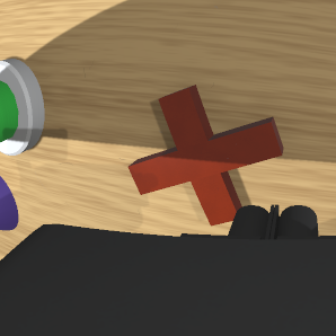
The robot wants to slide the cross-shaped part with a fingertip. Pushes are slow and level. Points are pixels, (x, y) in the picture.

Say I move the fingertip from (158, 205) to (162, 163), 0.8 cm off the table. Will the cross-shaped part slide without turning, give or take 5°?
No
